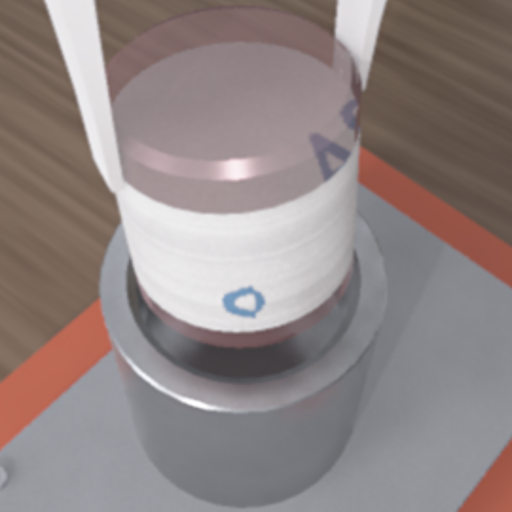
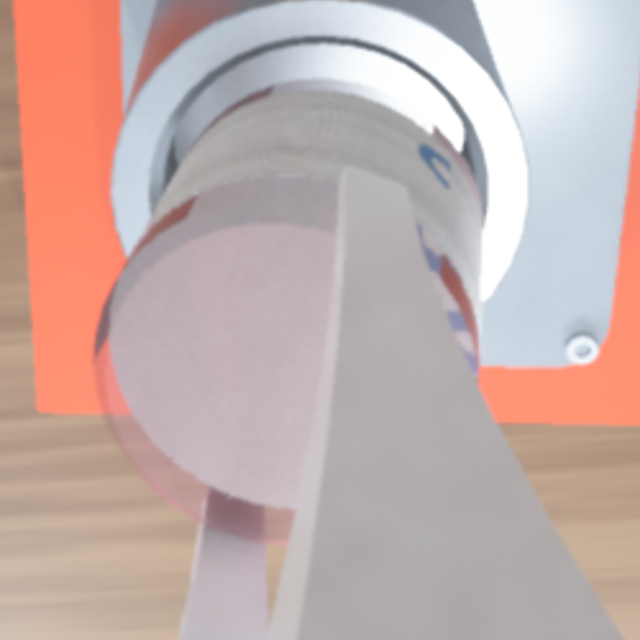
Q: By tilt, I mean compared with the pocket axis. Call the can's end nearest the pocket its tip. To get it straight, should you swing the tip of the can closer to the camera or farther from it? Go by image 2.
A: closer
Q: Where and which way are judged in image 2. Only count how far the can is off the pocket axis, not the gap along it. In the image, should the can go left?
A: Yes
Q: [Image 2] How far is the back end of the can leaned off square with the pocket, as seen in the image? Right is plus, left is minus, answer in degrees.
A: -7°
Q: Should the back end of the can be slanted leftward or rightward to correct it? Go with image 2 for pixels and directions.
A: It should be slanted rightward.
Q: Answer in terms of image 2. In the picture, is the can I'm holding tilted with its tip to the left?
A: No
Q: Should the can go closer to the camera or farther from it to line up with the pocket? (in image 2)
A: Closer
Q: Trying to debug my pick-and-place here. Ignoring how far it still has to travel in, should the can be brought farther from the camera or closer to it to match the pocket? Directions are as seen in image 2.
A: Closer
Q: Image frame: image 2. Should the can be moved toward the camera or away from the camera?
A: toward the camera
